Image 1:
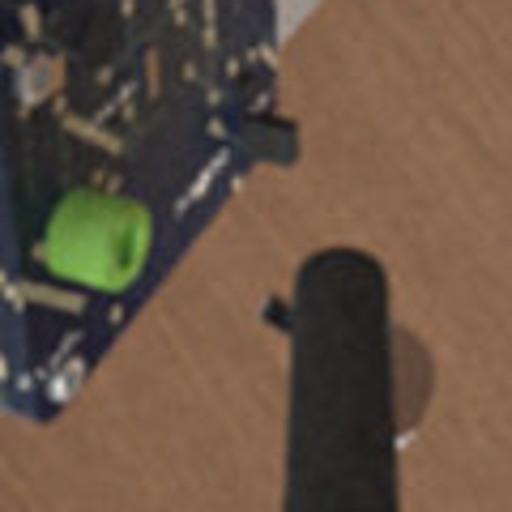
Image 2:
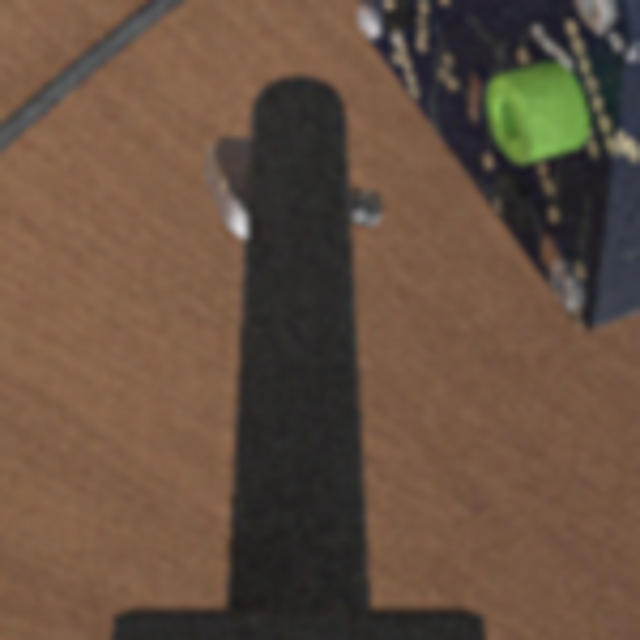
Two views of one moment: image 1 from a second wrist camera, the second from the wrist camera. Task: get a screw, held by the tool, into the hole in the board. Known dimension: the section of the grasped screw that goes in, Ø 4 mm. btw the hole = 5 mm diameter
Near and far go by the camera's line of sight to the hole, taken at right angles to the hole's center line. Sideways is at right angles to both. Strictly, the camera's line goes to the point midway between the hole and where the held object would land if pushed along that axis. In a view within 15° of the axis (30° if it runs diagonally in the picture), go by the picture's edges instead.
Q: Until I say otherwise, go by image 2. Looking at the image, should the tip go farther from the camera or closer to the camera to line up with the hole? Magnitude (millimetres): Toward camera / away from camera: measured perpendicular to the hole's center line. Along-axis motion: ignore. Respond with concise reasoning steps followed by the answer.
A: Image 2: tip at (373, 208), hole at (507, 120)
Image 1: tip at (264, 304), hole at (129, 246)
Let g be the gap along the axis, d the offset away from image 2's camera, and s the offset downward in image 2
s ≈ 5.1 mm
In image 2 it looks 17.4 mm out along the axis: 0.91 g + 0.42 d - 0.01 s = 17.4
In image 1 it looks 2.0 mm across the axis (down is positive): -1.0 d - 0.01 s = 2.0
Solving: g = 20.1 mm, d = -2.1 mm
Final answer: farther, 2.1 mm

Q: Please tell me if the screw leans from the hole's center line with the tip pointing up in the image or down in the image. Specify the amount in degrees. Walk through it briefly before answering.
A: Tip at (373, 208)
20 mm back along its center line: (220, 183)
If it were straight, that would be at (205, 260)
The difference has a component of 69.0 px up in the image
At about 9.95 px/mm, that's 69.0 / 9.95 = 6.9 mm
Its back end leans asin(6.9 / 20) = 20° that way, so its tip points down in the image
Final answer: down, 20 deg

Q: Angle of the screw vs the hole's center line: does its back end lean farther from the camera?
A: no

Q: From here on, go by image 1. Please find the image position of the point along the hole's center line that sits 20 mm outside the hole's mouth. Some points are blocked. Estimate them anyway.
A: (281, 289)

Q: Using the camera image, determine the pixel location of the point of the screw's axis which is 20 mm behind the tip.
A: (418, 407)

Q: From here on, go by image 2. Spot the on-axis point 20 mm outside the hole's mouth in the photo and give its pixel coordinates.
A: (357, 164)

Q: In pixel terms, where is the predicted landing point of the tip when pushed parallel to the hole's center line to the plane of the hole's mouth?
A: (528, 161)

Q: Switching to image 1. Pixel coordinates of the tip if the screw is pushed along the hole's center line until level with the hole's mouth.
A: (105, 258)

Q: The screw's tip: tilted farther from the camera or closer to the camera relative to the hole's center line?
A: closer
